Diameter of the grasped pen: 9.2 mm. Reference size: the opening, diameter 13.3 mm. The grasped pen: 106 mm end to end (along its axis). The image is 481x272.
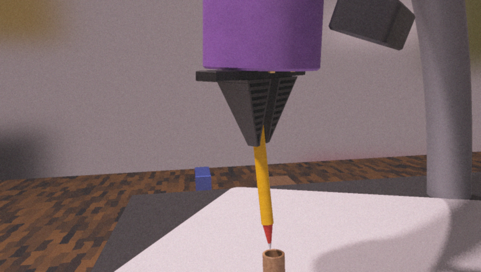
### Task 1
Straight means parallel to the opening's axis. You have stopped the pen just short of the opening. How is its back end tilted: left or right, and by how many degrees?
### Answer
Left, 4°
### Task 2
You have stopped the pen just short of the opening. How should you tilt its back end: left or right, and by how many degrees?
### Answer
Right, 4°
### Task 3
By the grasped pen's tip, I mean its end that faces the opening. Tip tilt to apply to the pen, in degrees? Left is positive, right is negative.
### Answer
+4°
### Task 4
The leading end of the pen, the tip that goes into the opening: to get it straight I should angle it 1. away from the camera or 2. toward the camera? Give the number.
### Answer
1
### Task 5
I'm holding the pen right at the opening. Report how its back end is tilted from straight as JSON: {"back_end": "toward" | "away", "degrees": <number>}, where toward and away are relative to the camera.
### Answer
{"back_end": "away", "degrees": 5}
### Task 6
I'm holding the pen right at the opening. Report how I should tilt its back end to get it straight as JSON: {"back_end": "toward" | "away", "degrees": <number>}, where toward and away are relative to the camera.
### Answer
{"back_end": "toward", "degrees": 5}
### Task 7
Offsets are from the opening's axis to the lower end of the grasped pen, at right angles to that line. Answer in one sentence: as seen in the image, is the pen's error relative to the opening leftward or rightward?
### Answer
Its error is leftward.
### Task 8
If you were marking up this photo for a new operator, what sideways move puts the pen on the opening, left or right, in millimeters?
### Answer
Right, 2.4 mm
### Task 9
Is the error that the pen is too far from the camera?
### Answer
No
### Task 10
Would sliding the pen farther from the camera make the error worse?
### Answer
No
